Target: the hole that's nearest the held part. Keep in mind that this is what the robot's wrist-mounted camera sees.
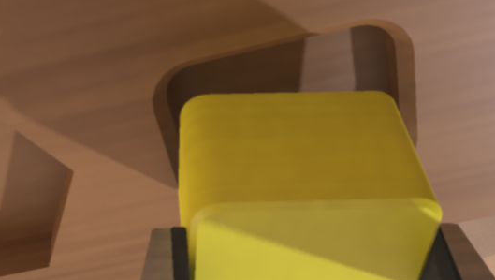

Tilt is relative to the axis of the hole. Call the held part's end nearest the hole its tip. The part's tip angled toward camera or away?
toward
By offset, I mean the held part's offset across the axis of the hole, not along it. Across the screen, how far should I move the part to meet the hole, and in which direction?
1.9 mm to the right
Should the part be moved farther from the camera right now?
No
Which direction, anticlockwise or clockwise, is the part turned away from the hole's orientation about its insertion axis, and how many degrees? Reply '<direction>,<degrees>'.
clockwise,14.4
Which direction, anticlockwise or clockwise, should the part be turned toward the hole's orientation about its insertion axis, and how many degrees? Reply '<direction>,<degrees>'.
anticlockwise,14.4
